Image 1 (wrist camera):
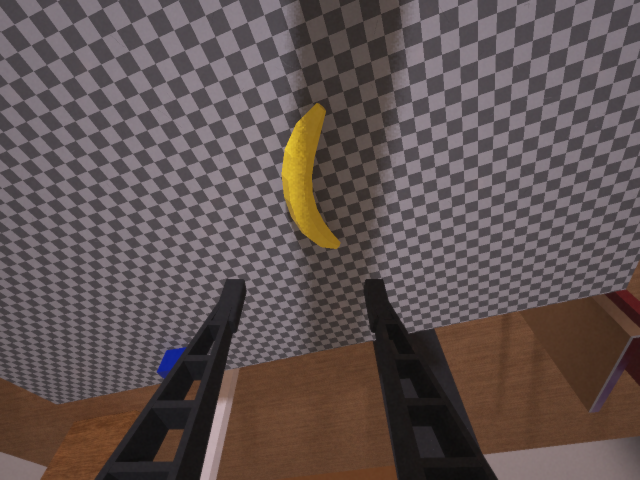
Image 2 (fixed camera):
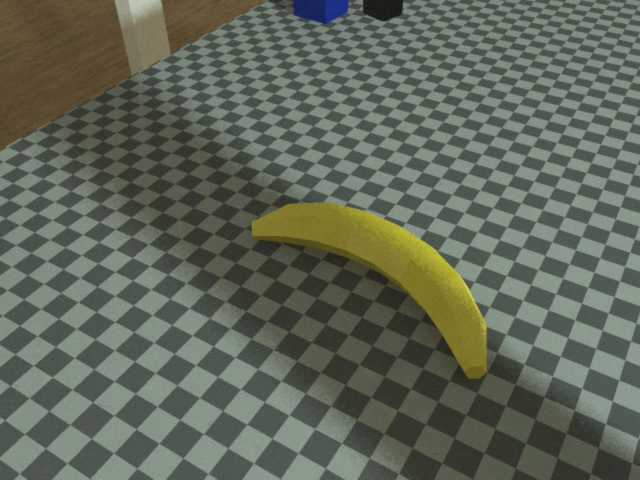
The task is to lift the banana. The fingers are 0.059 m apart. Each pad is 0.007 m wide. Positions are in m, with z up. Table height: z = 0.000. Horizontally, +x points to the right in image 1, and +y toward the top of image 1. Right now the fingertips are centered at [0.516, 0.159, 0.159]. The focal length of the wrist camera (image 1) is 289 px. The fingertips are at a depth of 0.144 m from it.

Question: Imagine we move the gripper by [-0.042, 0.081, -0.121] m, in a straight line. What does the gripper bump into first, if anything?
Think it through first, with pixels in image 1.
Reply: Path of the gripper's tip: [305, 285] to [242, 64]
Height above the table: 0.159 m to 0.038 m
Nothing is in the way.
Answer: Nothing
